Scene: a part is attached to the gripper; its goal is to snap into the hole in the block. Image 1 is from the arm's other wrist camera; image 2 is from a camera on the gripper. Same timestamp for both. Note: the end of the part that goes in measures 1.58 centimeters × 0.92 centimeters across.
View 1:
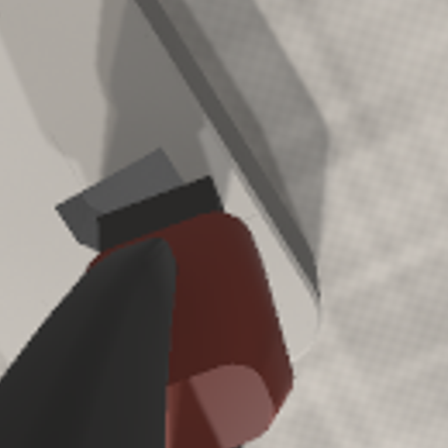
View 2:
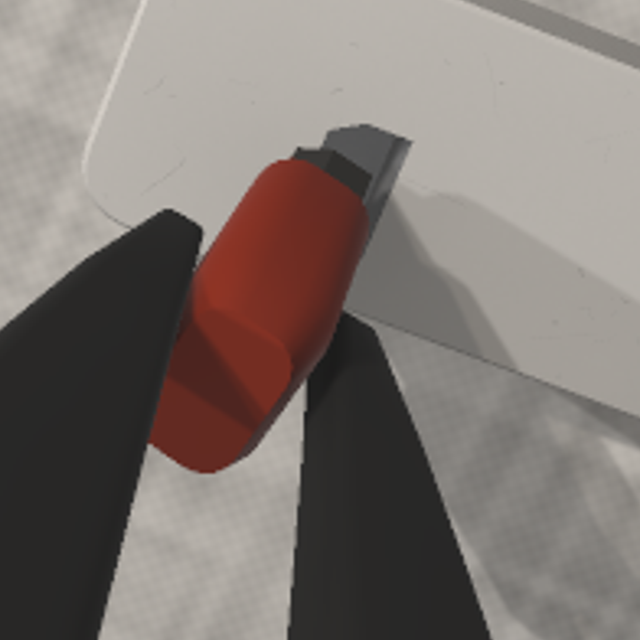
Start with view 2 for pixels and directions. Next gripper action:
Swing the part's tail end 9 deg right, pivoting on its tip. Turn it 11 deg counterclockwise, as seen from its tail end. Move the part 5.1 mm right and 2.0 mm toward the camera. Then guide it straight in.

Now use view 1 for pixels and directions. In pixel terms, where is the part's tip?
(166, 223)

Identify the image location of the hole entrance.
(127, 207)

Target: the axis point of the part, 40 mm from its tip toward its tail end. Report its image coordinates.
(193, 400)

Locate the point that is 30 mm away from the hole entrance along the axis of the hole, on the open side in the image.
(107, 307)

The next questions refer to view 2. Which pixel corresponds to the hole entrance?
(348, 186)

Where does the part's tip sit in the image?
(305, 203)

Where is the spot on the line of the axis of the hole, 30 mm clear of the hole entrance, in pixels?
(347, 303)

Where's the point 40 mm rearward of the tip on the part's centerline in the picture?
(221, 373)

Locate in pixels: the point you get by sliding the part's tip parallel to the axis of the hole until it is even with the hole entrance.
(306, 199)

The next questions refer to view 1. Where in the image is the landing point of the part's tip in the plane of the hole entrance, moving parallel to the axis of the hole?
(166, 220)
